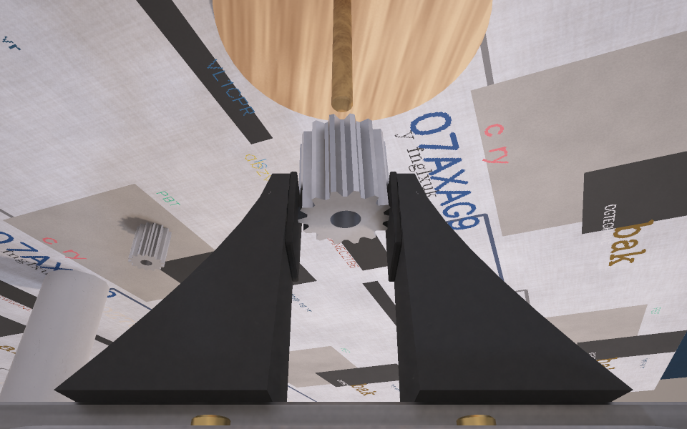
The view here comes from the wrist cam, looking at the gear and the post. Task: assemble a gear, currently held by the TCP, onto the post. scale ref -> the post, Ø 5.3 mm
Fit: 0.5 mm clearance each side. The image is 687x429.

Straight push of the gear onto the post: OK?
Yes. It's lined up and straight, so guide it straight on.
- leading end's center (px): (342, 144)
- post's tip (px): (342, 105)
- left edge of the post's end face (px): (331, 105)
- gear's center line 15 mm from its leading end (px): (344, 196)
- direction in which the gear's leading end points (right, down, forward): [-0.03, -0.82, 0.57]
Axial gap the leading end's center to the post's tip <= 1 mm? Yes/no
no
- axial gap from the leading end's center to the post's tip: 12.9 mm
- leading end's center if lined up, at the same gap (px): (342, 144)
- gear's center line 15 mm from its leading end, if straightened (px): (342, 196)
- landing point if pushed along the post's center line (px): (342, 105)
